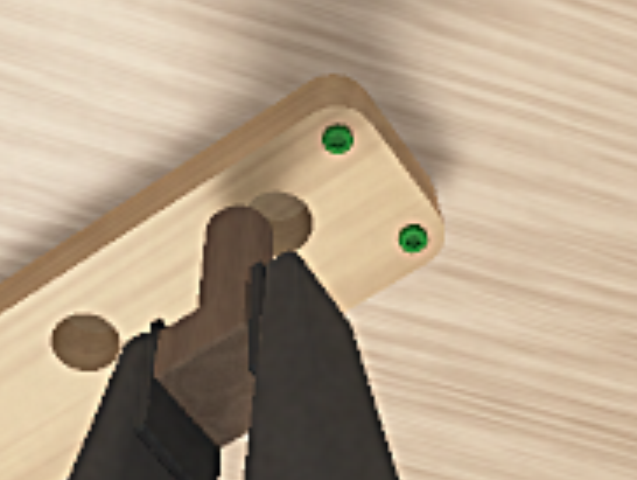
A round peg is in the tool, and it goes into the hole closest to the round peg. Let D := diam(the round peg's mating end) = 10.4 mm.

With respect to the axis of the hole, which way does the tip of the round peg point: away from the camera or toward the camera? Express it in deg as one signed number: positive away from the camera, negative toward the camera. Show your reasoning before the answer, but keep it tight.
If it were straight, the round peg would be seen about 29° from end-on
It's seen about 29° from end-on
Its rear end leans 29 - 29 = 0°
Answer: 0

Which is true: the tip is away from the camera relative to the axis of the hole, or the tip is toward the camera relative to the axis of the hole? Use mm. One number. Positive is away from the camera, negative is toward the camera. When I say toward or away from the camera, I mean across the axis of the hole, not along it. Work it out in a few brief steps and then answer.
Tip at (238,235), hole at (276,224)
Gap along the axis ≈ 6.0 mm
Pushed straight in, it lands at (239,216)
Its miss has a component of 6.8 px toward the camera
Scale that way ≈ 5.58 px/mm
Offset = 6.8 / 5.58 = 1.2 mm
Answer: -1.2

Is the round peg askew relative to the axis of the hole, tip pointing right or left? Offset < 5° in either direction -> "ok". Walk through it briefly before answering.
Tip at (238,235)
30 mm back along its center line: (233,348)
If it were straight, that would be at (233,348)
The difference has a component of 0.0 px left
At about 7.66 px/mm, that's 0.0 / 7.66 = 0.0 mm
Its rear end leans asin(0.0 / 30) = 0° that way
Answer: ok

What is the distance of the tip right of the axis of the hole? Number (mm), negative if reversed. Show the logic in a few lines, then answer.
Tip at (238,235), hole at (276,224)
Gap along the axis ≈ 6.0 mm
Pushed straight in, it lands at (239,216)
Its miss has a component of 37.0 px left
Scale that way ≈ 6.35 px/mm
Offset = 37.0 / 6.35 = 5.8 mm
Answer: -5.8
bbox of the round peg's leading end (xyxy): [205, 205, 272, 264]
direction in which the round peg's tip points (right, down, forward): [0.00, -0.42, 0.91]
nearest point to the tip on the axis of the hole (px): (276,243)
